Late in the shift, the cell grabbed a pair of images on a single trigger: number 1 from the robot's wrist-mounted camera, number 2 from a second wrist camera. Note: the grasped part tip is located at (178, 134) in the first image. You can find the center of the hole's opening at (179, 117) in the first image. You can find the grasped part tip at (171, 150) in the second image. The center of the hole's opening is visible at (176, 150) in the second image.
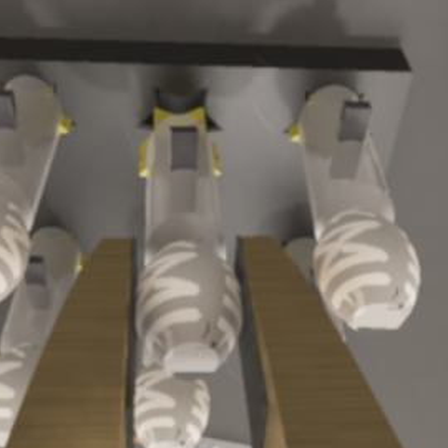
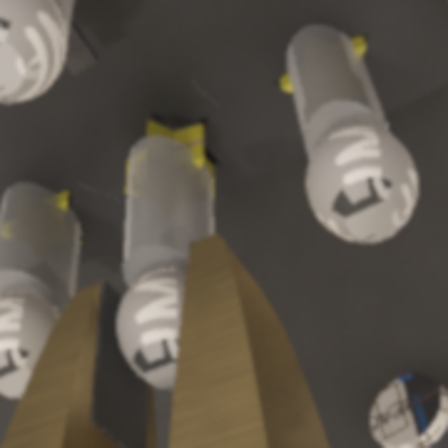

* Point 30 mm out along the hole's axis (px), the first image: (172, 220)
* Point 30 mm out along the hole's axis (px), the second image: (179, 238)
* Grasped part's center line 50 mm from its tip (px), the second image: (170, 344)
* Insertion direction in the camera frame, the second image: [-0.02, -0.65, 0.76]
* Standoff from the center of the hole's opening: 3.2 mm
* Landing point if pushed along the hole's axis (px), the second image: (171, 142)
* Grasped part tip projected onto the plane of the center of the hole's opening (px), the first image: (179, 124)

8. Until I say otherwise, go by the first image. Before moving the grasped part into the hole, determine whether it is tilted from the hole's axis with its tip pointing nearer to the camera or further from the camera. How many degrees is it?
Further, 6°

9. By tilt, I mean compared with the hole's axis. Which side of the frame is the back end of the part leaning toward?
Right

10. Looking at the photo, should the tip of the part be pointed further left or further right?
It should be pointed further right.

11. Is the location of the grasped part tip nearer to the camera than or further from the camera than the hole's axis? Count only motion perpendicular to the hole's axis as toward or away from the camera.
Further

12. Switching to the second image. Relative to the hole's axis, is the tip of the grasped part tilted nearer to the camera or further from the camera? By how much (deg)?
Nearer, 7°

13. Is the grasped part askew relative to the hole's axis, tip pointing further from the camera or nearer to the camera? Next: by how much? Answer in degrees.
Nearer, 7°
